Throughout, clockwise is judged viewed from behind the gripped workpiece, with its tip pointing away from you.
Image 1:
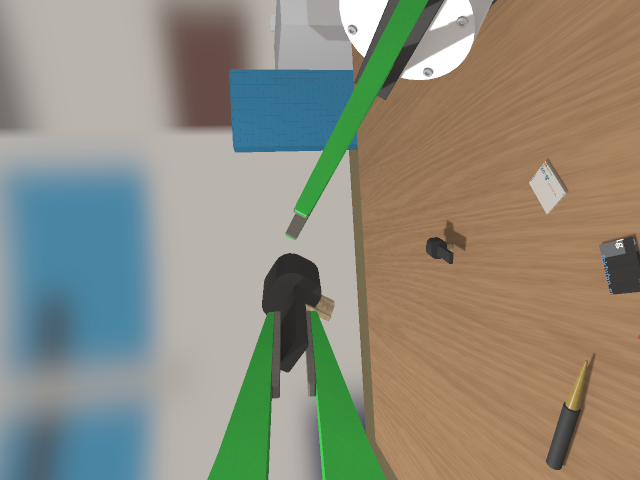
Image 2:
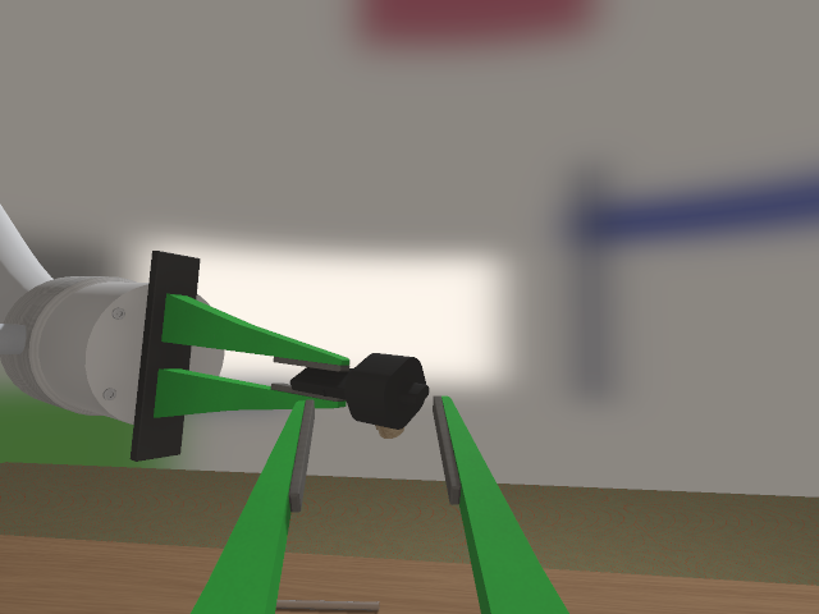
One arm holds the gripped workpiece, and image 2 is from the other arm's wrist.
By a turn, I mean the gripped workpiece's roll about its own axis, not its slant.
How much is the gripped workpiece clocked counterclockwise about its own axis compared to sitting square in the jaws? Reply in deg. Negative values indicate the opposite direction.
-31
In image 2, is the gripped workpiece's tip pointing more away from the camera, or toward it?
Toward
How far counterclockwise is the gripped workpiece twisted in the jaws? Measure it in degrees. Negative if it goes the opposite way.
-31
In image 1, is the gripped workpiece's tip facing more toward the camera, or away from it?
Away
